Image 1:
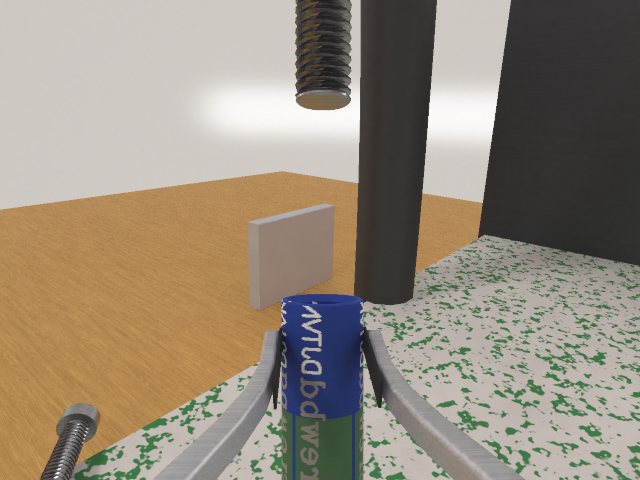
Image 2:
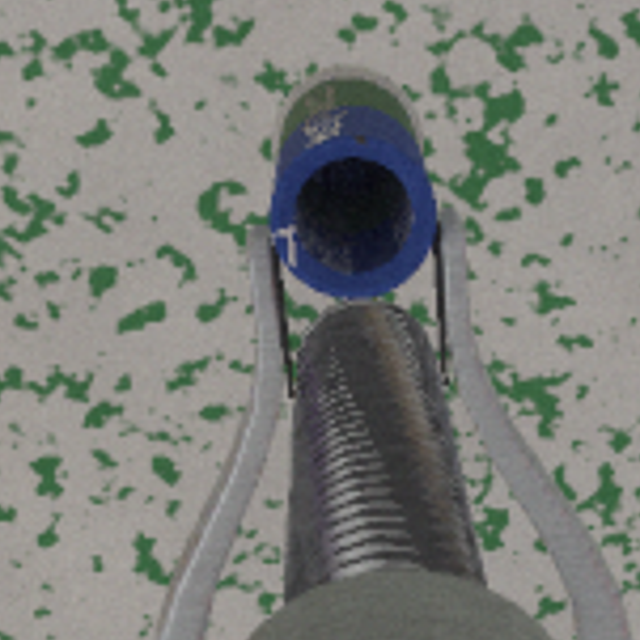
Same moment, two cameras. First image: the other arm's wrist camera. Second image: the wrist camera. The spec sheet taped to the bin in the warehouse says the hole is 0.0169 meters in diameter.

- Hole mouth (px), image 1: [322, 298]
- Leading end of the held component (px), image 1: [323, 102]
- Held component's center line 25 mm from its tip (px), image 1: [323, 13]
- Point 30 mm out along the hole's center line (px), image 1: [322, 195]
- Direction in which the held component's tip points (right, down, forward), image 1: [0.00, 1.00, 0.00]
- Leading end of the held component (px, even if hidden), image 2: [365, 363]
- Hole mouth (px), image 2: [353, 218]
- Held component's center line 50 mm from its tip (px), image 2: [379, 526]
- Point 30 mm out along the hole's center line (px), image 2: [357, 266]
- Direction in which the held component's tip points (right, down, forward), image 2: [-0.01, -0.23, 0.97]
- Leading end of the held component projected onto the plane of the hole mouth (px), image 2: [356, 254]
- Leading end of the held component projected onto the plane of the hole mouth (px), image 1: [323, 301]
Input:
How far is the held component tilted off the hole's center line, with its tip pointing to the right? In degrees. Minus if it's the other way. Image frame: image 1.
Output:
0
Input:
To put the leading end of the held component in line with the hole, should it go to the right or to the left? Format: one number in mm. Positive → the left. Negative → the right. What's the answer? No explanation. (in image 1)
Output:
0.3
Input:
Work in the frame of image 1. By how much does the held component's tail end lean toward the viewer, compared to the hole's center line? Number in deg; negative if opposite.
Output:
0
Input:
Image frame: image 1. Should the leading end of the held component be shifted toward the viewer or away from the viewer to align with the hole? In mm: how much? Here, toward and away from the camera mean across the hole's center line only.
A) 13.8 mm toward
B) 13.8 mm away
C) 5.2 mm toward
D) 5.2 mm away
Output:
D
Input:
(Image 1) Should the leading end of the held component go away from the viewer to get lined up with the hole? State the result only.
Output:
Yes
